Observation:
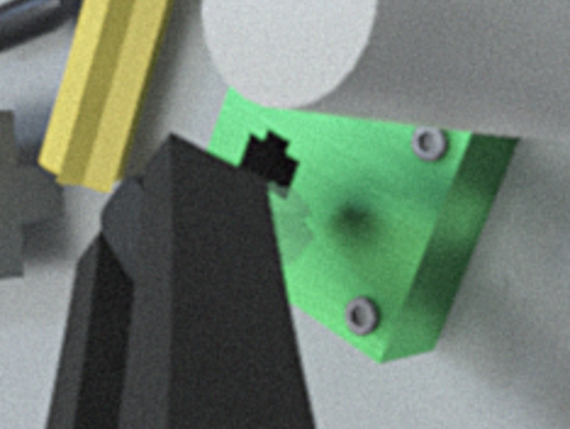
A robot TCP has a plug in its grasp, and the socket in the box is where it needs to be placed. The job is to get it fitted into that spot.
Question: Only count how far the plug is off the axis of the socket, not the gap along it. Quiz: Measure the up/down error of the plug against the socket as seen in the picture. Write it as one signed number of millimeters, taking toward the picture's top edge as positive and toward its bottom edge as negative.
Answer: -9.6 mm

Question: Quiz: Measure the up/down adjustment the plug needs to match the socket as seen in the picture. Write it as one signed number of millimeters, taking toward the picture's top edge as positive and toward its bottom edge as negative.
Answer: +9.6 mm

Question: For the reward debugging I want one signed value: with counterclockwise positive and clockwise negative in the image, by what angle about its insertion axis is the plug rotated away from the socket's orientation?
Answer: -20°

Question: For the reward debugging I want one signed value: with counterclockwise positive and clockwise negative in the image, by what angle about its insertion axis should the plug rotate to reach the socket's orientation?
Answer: 20°

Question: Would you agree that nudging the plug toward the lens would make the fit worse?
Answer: Yes

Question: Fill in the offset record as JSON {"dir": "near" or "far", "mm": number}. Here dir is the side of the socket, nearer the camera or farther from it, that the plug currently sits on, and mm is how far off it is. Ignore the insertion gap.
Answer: {"dir": "near", "mm": 10.5}

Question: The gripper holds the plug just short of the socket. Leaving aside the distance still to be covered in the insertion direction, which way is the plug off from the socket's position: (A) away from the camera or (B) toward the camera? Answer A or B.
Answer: B
